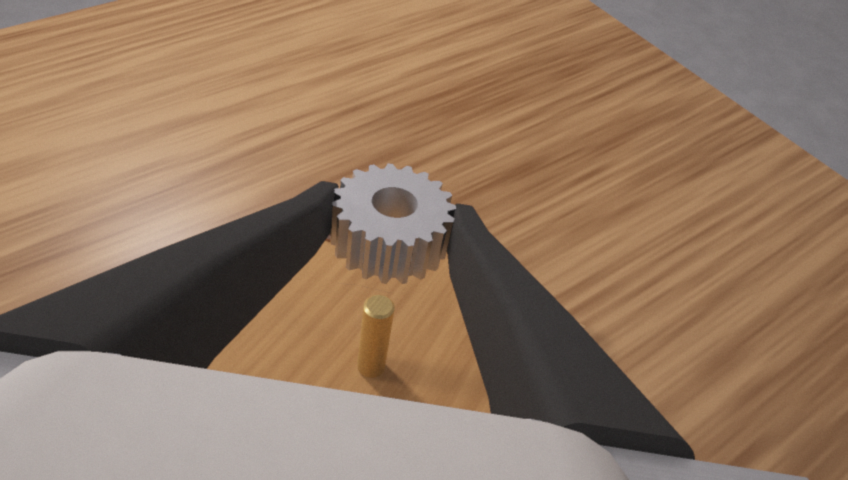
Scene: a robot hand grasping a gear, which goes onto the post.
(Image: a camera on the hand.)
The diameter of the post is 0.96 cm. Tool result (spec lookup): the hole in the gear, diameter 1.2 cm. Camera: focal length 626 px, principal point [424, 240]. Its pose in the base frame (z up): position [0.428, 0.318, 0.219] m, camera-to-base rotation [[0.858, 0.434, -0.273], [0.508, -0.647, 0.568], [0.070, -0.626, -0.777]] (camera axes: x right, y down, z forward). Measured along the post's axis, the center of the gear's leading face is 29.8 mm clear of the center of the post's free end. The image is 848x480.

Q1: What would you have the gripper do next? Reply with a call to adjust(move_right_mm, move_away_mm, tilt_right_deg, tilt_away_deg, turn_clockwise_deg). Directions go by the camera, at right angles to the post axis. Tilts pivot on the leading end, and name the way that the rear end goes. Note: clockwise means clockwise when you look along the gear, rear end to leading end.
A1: adjust(-0.3, 1.9, 0, 0, 0)
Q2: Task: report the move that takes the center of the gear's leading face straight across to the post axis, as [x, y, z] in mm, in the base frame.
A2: [-1.1, 1.5, -0.2]
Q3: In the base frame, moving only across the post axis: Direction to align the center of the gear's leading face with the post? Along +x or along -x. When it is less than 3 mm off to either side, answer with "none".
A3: none
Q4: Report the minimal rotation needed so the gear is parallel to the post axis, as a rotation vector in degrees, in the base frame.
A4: [0, 0, 0]
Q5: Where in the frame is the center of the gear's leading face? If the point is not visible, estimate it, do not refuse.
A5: [389, 240]
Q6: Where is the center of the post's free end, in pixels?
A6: [379, 305]
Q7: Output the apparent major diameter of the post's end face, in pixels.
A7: 26 px
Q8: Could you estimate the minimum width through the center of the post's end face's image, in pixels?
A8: 20 px
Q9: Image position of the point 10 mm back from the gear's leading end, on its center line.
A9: [393, 213]
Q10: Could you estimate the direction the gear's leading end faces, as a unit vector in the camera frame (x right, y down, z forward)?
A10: [-0.14, 0.71, 0.69]
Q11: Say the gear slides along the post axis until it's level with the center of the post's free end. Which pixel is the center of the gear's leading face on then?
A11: [379, 309]
